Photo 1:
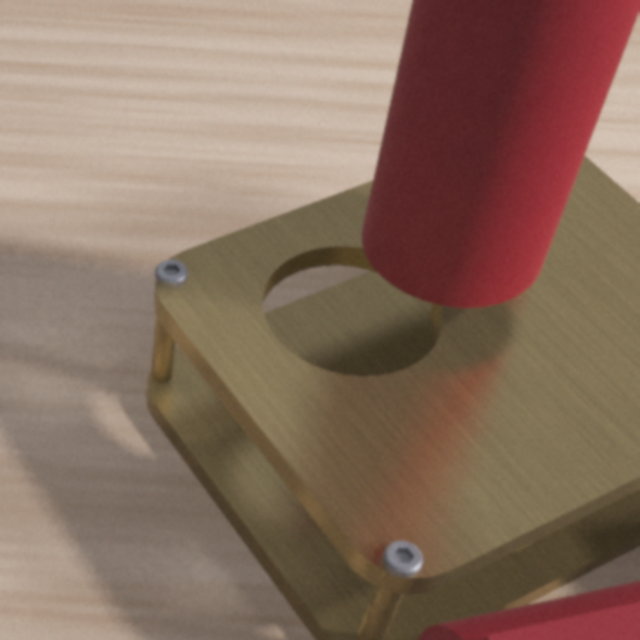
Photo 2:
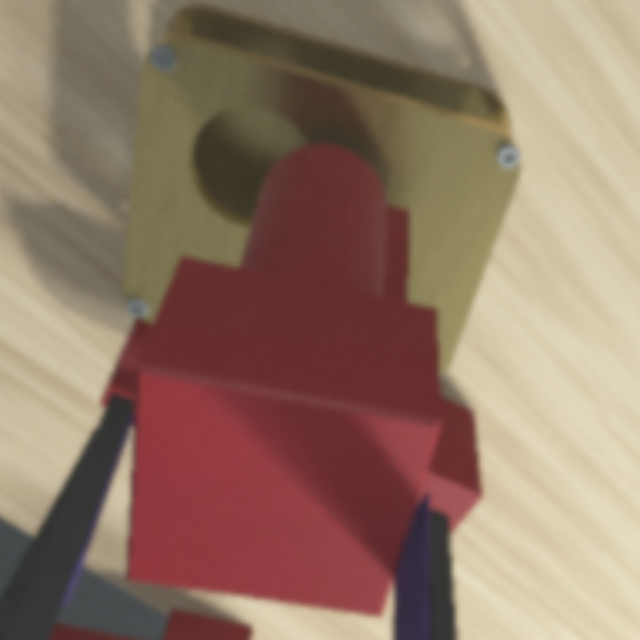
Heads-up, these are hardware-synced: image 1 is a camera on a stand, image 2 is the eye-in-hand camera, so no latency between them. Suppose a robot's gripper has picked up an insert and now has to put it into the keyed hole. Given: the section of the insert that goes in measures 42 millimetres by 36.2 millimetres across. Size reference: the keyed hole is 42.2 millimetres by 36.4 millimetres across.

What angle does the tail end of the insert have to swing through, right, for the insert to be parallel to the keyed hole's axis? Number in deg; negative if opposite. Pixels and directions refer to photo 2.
1
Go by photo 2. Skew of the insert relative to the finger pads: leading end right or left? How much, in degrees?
Right, 1 degree
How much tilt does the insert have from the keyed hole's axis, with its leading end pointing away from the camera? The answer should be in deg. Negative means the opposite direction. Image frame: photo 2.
1
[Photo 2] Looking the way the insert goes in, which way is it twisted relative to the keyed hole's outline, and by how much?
Counterclockwise, 3°
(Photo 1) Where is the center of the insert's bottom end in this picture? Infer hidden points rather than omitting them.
(451, 243)
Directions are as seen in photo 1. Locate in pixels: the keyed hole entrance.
(352, 308)
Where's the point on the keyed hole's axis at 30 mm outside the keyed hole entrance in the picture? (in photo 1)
(383, 191)
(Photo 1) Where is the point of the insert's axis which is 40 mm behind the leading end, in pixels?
(504, 68)
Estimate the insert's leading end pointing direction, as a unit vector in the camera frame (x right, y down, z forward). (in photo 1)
[0.00, 0.58, 0.82]
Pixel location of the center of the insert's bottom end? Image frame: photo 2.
(324, 206)
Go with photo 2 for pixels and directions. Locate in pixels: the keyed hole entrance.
(253, 170)
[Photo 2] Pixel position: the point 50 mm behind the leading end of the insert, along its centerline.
(310, 290)
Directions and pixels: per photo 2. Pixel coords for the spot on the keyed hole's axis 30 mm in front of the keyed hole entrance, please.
(240, 217)
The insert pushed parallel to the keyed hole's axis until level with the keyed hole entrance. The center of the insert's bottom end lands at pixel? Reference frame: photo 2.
(326, 193)
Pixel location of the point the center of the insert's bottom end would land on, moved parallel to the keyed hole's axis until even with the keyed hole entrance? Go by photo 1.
(440, 276)
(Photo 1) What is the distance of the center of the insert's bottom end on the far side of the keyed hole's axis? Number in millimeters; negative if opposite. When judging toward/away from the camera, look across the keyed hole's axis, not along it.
15.5
